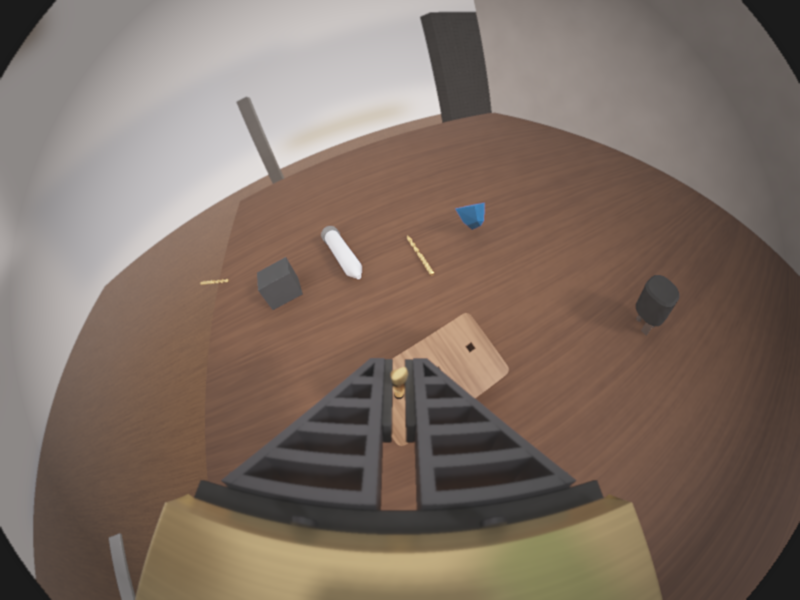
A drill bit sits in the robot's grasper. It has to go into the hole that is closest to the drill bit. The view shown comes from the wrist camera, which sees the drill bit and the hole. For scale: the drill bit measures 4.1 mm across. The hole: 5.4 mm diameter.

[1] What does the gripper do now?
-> It's lined up and straight, so guide it straight in.
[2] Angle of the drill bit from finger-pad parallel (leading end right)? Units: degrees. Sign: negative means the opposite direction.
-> 0
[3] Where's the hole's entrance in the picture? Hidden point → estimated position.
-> [398, 394]
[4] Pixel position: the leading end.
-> [398, 392]
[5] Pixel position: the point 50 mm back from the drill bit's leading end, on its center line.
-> [399, 381]
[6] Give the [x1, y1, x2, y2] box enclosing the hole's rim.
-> [393, 389, 404, 399]
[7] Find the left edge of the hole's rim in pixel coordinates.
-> [393, 394]
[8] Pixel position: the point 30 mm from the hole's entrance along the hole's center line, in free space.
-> [399, 389]
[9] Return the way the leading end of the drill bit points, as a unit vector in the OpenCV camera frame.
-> [0.00, 0.38, 0.93]
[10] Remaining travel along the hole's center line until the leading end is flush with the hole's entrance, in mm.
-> Can't tell exactly when looking along the axis: about 11 to 27 mm. A side view would help.
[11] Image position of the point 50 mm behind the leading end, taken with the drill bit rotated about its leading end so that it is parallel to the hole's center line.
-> [399, 381]
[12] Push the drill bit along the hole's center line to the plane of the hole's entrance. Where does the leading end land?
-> [398, 394]
